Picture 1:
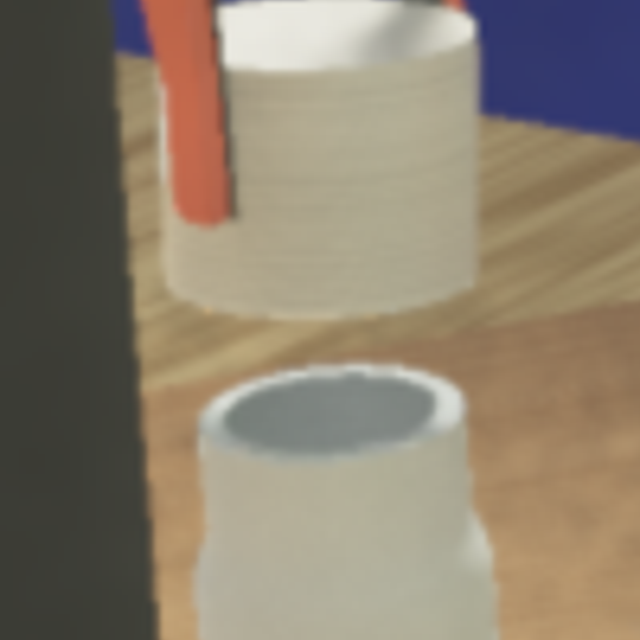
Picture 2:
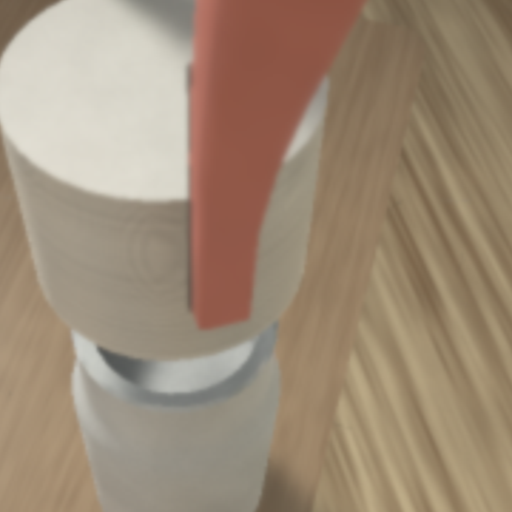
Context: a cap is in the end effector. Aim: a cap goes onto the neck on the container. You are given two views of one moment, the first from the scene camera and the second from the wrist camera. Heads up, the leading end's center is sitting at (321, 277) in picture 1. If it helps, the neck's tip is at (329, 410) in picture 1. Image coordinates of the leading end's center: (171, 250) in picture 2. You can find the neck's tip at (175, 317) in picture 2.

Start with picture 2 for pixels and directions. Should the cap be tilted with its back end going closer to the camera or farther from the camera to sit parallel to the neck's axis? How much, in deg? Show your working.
If it were straight, the cap would be seen about 36° from end-on
It's seen about 40° from end-on
Its back end leans 40 - 36 = 4° farther from the camera, so its leading end points closer to the camera
Answer: closer, 4°
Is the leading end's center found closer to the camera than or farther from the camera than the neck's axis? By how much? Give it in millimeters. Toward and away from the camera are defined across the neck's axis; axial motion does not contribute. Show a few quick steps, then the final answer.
Picture 2: leading end at (171, 250), neck at (175, 317)
Picture 1: leading end at (321, 277), neck at (329, 410)
Let g be the gap along the axis, d the offset away from picture 2's camera, and s the offset to the right in picture 2
s ≈ -0.3 mm
In picture 2 it looks 9.5 mm out along the axis: 0.53 g + 0.85 d = 9.5
In picture 1 it looks 16.3 mm out along the axis: 0.94 g + 0.19 d - 0.29 s = 16.3
Solving: g = 17.2 mm, d = 0.5 mm
Answer: farther, 0.5 mm
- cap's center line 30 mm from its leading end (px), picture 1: (315, 35)
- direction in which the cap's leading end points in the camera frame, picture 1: [0.05, 0.94, 0.35]
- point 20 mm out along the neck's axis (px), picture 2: (173, 241)
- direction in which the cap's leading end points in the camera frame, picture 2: [-0.01, 0.55, 0.84]
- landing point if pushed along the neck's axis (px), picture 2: (173, 314)
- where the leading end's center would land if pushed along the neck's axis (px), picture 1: (332, 409)
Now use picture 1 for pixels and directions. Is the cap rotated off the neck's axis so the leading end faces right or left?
left
